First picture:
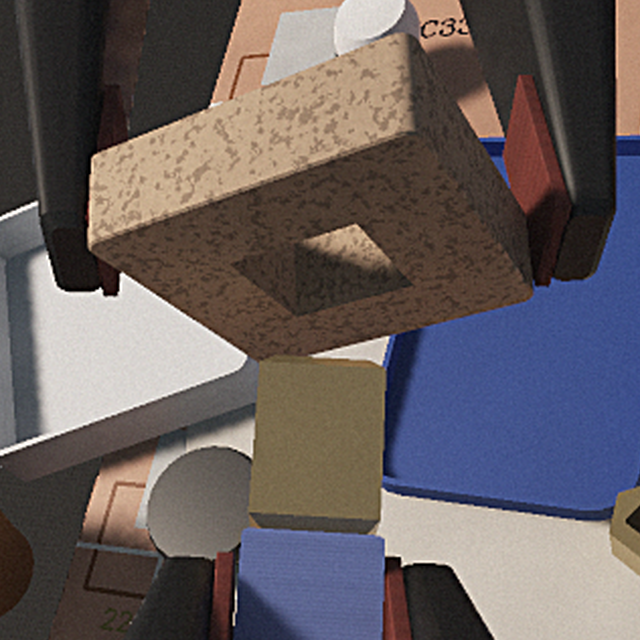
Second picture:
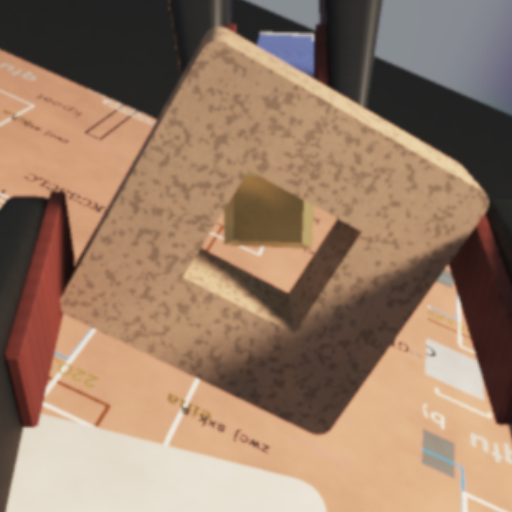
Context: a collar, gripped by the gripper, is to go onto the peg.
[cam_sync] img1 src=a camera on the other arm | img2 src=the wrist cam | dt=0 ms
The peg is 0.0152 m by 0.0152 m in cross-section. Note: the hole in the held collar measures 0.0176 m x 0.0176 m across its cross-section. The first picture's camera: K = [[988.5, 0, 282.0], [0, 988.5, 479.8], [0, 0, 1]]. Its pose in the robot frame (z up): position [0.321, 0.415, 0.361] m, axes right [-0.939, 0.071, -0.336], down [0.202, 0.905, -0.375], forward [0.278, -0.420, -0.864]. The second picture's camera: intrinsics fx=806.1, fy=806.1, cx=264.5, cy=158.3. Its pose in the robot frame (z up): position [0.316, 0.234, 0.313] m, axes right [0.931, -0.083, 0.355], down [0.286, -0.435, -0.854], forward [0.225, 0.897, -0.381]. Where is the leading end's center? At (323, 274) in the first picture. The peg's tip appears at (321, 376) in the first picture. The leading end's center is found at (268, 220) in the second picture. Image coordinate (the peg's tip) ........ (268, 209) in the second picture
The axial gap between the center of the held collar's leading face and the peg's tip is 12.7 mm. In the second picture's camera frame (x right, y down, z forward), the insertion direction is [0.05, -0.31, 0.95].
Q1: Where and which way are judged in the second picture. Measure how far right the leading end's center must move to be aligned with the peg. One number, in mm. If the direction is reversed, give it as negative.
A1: -0.2

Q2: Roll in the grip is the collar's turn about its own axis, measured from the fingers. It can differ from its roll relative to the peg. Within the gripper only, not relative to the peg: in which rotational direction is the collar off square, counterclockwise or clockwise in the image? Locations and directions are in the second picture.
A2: Clockwise

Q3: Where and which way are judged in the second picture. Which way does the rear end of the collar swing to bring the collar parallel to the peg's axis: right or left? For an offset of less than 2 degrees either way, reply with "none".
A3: Left

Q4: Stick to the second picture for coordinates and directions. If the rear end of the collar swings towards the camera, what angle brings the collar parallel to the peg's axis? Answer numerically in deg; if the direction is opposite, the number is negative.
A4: -1

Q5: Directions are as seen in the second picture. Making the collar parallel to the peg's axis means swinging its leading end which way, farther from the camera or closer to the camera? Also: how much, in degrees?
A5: Closer, 1 degree

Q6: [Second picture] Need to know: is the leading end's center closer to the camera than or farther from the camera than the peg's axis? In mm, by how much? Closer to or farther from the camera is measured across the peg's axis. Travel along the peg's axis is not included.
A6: Closer, 3.5 mm

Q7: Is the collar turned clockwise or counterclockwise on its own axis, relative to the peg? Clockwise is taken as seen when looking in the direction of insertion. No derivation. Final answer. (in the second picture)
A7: Clockwise

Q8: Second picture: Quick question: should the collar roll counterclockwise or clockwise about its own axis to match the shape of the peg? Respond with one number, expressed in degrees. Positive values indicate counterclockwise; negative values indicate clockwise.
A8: 29

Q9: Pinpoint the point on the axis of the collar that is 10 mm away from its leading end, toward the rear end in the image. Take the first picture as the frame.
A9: (321, 206)

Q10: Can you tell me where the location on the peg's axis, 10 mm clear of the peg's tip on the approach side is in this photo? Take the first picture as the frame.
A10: (325, 306)

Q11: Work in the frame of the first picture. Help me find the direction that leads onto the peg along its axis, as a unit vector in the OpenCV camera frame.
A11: [-0.06, 0.95, -0.30]

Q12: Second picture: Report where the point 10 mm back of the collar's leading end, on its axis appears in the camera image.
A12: (271, 247)

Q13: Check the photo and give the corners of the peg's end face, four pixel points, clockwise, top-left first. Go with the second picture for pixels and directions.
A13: (233, 175), (304, 178), (302, 243), (233, 240)

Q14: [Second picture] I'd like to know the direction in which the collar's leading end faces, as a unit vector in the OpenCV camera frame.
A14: [-0.04, -0.30, 0.95]

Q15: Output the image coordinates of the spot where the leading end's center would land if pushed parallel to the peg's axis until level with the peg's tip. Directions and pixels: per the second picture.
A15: (271, 190)

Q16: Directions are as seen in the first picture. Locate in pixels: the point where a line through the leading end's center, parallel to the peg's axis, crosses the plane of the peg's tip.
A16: (318, 365)

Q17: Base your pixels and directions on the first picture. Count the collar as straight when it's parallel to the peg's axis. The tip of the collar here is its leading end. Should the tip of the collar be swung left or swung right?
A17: It should be swung left.

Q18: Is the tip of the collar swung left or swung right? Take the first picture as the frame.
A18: It's swung right.

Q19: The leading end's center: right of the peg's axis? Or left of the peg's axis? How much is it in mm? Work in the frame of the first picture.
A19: Left, 0.4 mm
